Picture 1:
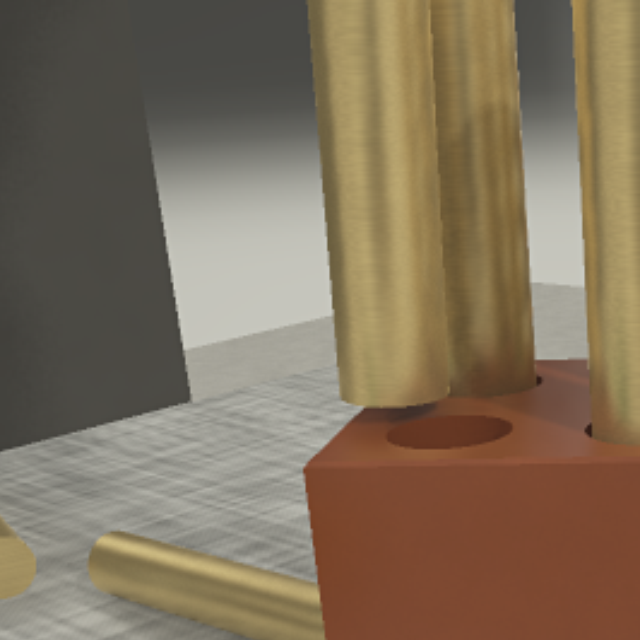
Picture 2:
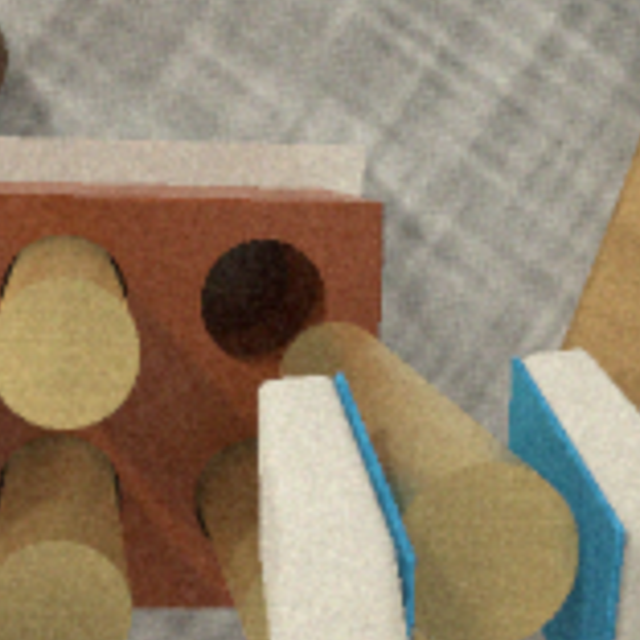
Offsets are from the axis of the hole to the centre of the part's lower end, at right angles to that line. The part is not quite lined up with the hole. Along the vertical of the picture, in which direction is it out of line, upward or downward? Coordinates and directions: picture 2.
Downward

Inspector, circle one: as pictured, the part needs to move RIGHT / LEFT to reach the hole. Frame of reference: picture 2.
Left

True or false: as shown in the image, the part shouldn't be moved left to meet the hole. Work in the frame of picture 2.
False

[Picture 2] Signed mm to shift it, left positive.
9.8 mm

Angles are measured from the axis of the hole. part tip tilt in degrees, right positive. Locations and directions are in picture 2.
2

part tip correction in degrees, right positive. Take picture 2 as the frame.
-2
